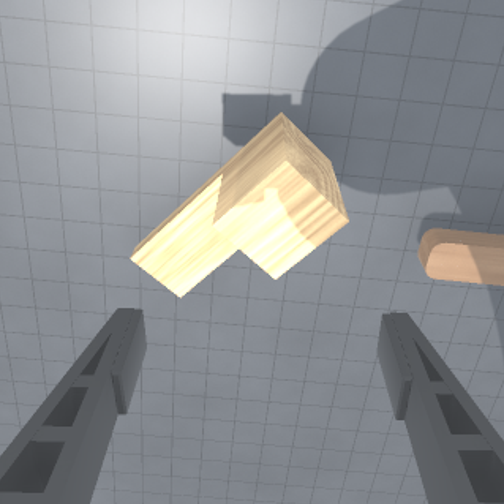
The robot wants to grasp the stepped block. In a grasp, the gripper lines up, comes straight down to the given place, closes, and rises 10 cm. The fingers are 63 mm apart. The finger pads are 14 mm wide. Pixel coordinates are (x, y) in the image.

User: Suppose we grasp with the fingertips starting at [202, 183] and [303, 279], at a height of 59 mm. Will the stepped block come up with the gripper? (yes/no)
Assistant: yes
